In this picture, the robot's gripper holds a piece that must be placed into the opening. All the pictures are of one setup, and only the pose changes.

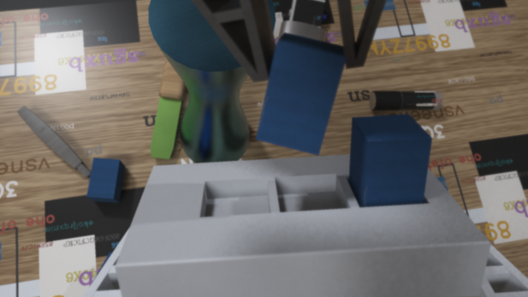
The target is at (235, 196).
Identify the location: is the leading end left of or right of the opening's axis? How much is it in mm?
15.9 mm right
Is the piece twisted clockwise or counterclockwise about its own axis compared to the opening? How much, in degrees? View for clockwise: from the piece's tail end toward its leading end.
12° clockwise
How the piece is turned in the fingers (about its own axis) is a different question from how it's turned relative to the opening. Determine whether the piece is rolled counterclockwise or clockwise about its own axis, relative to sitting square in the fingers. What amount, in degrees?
3° counterclockwise
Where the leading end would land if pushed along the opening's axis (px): (290, 192)

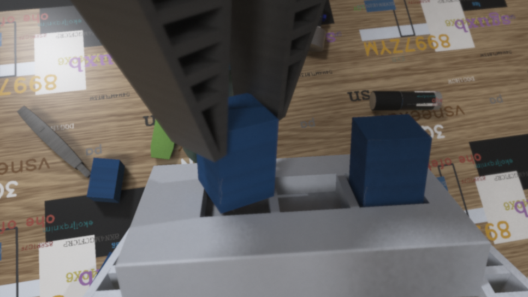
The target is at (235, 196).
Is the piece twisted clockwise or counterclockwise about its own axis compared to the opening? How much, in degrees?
25° counterclockwise
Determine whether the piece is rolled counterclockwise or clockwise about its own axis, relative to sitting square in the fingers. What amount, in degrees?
24° clockwise
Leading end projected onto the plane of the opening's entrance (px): (235, 192)

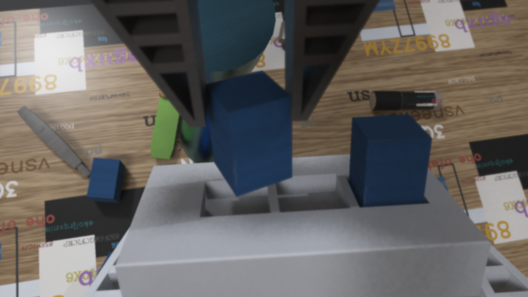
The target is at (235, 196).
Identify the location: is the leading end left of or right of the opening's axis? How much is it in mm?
5.2 mm right
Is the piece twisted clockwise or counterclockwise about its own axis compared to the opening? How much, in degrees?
23° counterclockwise
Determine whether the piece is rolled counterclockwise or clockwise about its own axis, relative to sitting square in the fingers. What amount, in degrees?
23° counterclockwise
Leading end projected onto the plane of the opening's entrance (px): (253, 194)

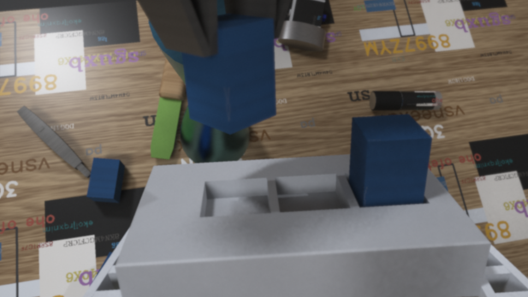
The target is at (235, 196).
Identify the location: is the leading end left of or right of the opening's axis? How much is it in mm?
1.0 mm right
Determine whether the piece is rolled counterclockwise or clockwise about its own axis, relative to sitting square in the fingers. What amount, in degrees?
0°
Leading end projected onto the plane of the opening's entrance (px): (238, 191)

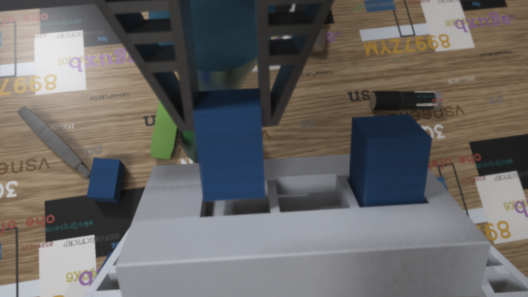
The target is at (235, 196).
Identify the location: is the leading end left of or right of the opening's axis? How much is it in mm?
0.0 mm
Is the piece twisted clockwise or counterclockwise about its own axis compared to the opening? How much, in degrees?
0°
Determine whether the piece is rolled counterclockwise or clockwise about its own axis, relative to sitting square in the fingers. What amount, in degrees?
0°
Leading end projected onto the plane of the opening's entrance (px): (235, 196)

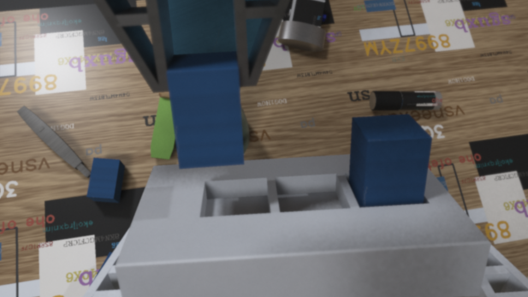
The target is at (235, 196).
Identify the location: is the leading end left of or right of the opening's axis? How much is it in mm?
5.3 mm left
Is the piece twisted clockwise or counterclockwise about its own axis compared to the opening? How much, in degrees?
2° counterclockwise
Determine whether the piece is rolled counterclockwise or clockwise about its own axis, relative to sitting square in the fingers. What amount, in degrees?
0°
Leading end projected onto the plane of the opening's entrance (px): (217, 197)

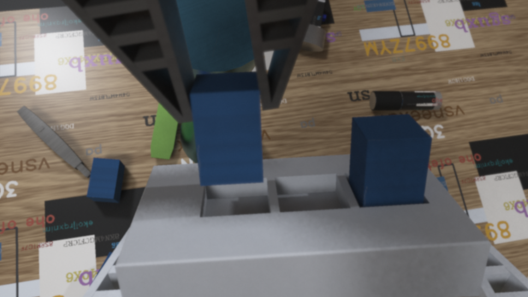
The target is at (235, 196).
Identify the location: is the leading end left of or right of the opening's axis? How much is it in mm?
0.3 mm left
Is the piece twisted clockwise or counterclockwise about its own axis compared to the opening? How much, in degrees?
0°
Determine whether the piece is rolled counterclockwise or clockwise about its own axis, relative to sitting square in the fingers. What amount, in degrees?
1° counterclockwise
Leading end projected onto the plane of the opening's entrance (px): (234, 196)

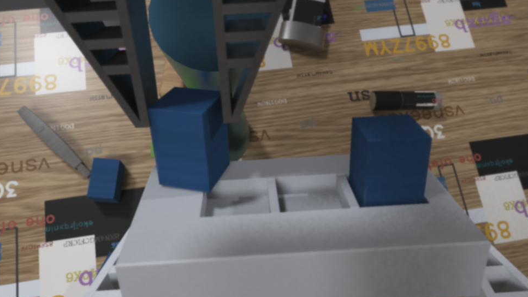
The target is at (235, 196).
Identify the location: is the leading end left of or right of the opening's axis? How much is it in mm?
11.1 mm left
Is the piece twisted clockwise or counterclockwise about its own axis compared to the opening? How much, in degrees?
20° clockwise
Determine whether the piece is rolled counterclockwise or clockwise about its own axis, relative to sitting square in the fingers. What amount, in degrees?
20° clockwise
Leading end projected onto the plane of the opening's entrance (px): (196, 176)
